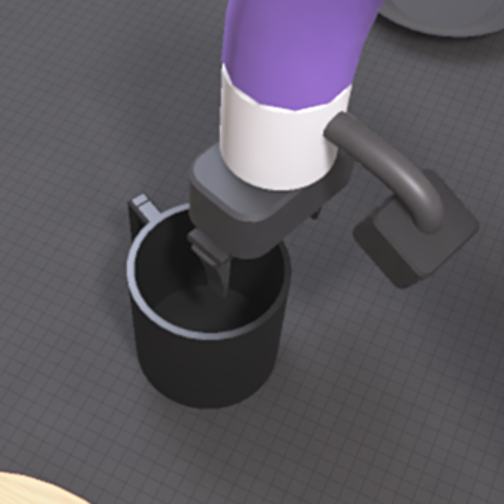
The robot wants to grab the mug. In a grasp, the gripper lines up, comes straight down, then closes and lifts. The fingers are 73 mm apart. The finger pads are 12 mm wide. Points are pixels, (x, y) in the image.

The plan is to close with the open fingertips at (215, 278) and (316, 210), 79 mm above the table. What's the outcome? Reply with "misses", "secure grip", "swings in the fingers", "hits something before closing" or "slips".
secure grip
